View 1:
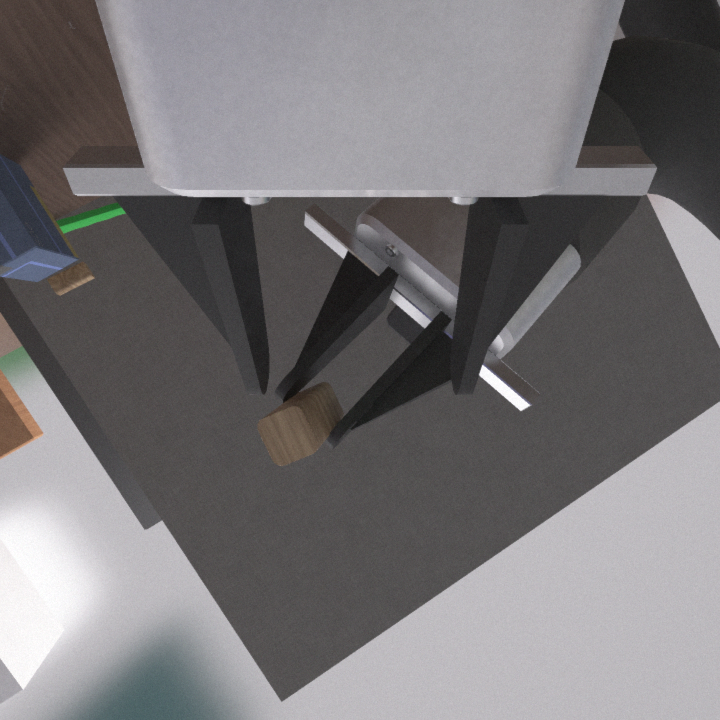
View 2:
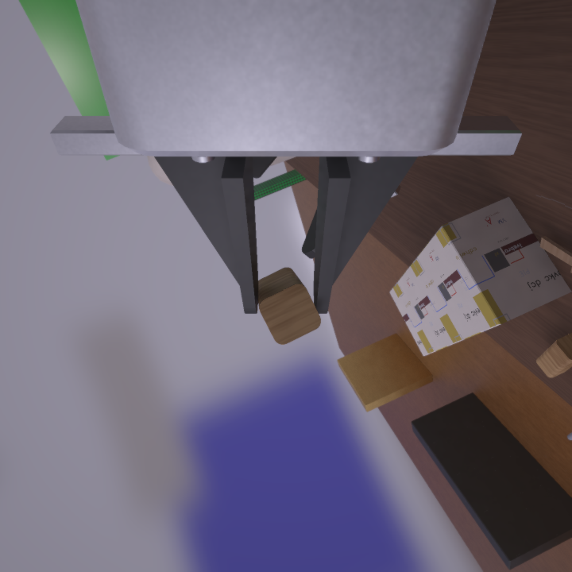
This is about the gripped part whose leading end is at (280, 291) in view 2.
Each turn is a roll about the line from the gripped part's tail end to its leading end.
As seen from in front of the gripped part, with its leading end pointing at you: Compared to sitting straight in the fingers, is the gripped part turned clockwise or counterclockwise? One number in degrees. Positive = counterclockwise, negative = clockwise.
-26

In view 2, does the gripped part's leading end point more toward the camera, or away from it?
Away

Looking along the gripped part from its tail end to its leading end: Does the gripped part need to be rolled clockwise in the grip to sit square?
Yes

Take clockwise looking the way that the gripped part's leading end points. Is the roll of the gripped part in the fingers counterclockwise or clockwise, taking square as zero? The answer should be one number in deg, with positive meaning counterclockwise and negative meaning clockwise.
26

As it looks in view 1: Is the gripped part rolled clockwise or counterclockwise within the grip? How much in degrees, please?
26 degrees clockwise
